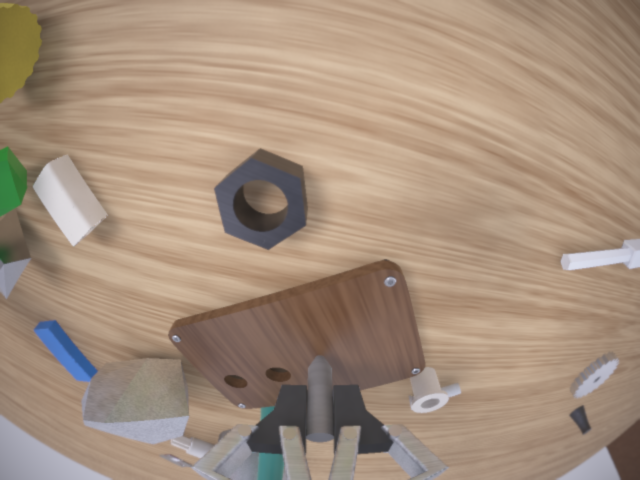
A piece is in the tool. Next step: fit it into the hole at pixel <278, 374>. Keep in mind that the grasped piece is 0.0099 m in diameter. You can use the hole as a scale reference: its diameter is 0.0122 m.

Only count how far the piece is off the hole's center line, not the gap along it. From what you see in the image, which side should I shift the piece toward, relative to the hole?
The left

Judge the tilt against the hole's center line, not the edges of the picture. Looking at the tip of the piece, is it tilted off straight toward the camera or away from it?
Toward

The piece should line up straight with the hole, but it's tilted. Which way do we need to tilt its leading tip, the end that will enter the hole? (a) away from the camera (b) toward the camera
a

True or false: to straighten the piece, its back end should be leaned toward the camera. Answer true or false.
true

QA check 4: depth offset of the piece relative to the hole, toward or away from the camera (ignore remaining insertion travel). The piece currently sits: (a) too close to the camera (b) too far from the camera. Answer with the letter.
a

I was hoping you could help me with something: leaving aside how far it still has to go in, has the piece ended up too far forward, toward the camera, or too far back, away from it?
forward

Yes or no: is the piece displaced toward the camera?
Yes
